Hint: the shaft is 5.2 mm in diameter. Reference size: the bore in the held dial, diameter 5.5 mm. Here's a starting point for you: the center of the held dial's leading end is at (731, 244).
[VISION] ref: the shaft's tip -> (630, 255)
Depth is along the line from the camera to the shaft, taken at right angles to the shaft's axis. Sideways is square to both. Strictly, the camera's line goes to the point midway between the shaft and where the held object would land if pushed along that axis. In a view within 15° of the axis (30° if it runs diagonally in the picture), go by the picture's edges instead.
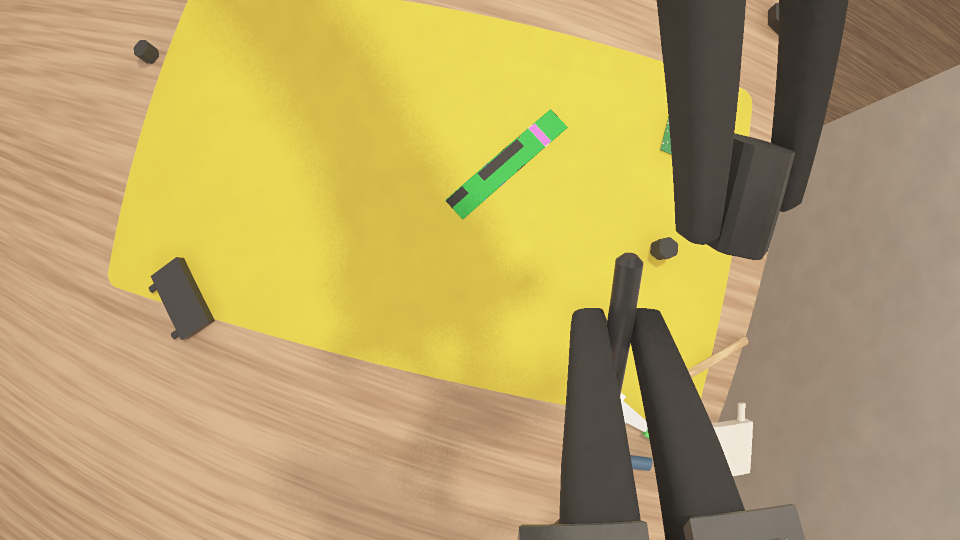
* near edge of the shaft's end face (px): (629, 258)
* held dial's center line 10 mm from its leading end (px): (745, 191)
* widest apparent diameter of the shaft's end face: 15 px
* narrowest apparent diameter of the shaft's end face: 6 px
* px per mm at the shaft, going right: 5.6
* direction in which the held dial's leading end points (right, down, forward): [-0.12, 0.91, 0.40]
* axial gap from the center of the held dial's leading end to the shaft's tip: 3.8 mm
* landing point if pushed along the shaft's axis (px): (727, 263)
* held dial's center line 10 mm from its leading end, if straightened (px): (741, 191)

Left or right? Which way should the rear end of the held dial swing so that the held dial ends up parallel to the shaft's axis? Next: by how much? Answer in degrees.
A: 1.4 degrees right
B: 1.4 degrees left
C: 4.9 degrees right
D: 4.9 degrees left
D

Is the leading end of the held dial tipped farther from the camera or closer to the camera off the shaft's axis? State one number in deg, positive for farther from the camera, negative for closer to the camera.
-4.4

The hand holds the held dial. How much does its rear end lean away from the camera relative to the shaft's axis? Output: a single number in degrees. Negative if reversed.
4.4
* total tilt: 6.6 degrees
